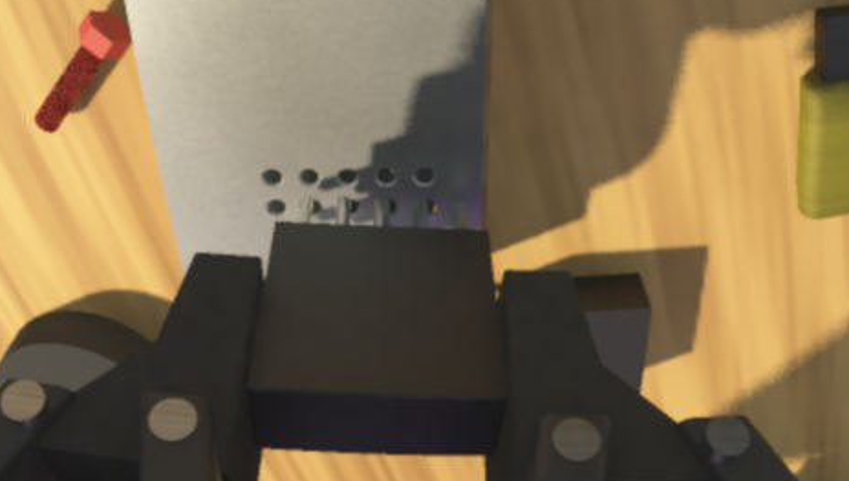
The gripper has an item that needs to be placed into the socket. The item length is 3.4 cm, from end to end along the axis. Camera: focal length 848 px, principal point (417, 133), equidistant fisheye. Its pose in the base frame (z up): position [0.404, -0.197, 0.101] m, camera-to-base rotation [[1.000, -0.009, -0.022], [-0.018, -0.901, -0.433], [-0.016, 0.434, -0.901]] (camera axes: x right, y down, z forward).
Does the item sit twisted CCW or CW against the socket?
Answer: It sits twisted 4.8° CW.
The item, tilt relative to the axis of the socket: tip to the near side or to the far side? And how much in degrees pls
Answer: 2.0° to the near side
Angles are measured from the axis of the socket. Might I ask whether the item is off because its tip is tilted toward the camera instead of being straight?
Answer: Yes
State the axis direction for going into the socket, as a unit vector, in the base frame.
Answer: [0.00, 0.12, -0.99]
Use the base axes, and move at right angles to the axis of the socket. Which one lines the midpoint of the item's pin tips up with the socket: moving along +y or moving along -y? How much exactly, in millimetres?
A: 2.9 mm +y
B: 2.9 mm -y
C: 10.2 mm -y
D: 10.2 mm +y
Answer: A
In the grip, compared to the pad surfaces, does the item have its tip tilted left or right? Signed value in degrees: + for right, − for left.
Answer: -1.1
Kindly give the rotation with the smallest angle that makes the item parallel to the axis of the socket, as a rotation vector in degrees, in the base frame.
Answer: [-2, -2, 0]
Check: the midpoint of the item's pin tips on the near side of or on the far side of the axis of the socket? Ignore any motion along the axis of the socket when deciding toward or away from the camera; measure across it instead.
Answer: far side
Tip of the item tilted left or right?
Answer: Left
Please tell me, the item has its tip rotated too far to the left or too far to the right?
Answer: Too far to the left.
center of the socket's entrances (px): (349, 193)
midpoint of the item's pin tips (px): (381, 218)
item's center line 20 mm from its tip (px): (378, 328)
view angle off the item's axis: 40.3°
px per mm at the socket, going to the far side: 6.0
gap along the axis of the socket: 1.7 mm
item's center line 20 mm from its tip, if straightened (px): (373, 323)
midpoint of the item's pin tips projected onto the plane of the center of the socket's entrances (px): (381, 210)
